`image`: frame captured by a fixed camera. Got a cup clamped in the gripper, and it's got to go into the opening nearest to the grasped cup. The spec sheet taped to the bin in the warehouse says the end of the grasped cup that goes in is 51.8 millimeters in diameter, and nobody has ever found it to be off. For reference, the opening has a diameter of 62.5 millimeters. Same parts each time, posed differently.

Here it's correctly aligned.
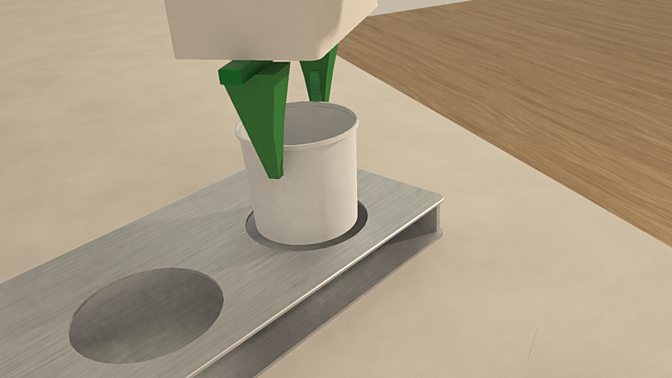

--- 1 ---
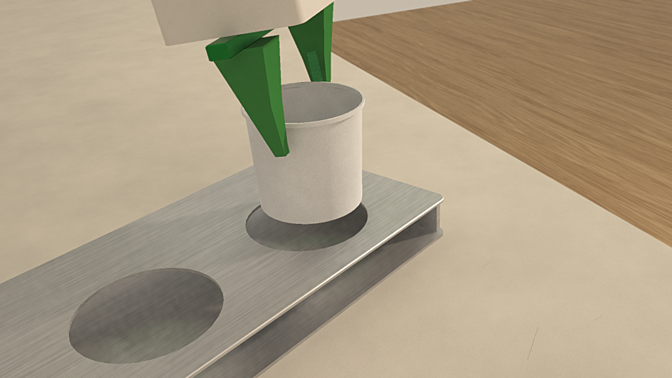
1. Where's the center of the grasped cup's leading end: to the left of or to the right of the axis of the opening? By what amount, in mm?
Right, 3.4 mm

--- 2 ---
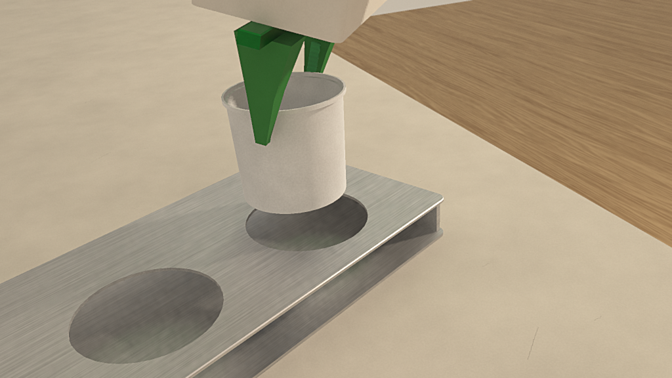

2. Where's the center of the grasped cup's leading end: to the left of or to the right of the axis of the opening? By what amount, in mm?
Left, 4.2 mm
